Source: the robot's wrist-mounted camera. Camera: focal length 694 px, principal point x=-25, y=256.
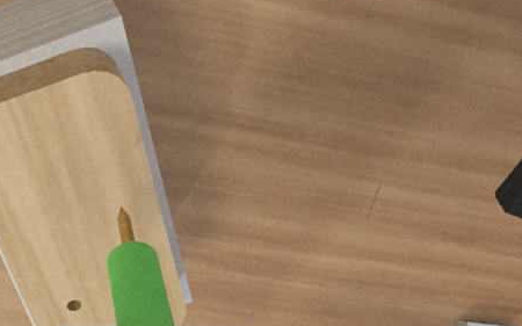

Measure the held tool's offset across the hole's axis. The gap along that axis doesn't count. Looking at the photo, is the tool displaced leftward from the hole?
No

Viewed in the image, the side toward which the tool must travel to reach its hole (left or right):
Left

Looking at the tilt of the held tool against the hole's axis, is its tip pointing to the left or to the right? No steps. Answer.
Right

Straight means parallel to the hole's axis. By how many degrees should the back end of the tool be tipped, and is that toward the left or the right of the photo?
5°, toward the right.

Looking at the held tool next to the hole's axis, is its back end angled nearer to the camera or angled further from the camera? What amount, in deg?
Further, 3°

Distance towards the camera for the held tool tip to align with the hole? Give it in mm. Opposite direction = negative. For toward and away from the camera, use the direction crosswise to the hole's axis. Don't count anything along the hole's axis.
-29.7

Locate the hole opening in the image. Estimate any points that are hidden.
x=74, y=305

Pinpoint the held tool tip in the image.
x=121, y=207

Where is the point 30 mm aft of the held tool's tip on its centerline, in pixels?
x=144, y=320

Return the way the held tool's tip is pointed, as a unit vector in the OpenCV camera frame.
[0.03, -0.67, 0.74]

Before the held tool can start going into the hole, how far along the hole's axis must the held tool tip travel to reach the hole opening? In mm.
7.8 mm

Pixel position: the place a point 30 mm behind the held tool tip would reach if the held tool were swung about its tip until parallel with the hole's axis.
x=157, y=311

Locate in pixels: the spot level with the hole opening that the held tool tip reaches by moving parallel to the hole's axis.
x=113, y=186
